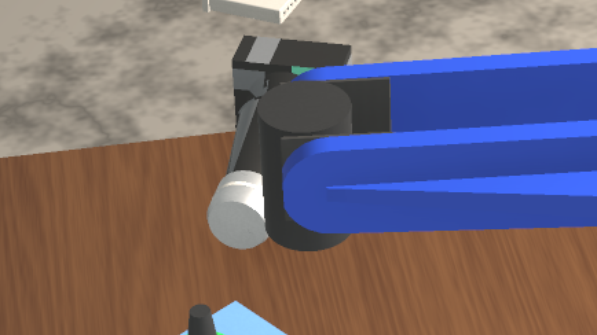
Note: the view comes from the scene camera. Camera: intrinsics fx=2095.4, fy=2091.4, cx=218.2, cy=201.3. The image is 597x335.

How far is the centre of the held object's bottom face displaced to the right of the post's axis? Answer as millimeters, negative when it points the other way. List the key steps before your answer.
Leading end at (310, 224), post at (199, 310)
Gap along the axis ≈ 19.6 mm
Pushed straight on, it lands at (313, 302)
Its miss has a component of 114.2 px to the right
Scale that way ≈ 4.98 px/mm
Offset = 114.2 / 4.98 = 22.9 mm
Answer: +22.9
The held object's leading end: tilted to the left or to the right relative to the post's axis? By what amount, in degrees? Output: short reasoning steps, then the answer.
Leading end at (310, 224)
20 mm back along its center line: (305, 141)
If it were straight, that would be at (305, 141)
The difference has a component of 0.0 px to the right
At about 5.28 px/mm, that's 0.0 / 5.28 = 0.0 mm
Its rear end leans asin(0.0 / 20) = 0° that way
Answer: 0°
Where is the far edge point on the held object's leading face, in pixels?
(307, 198)
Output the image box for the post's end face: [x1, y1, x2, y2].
[189, 304, 210, 317]
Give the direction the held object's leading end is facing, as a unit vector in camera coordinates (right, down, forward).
[0.06, 0.80, 0.59]
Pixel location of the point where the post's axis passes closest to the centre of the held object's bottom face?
(192, 233)
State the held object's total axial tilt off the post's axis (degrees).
0°
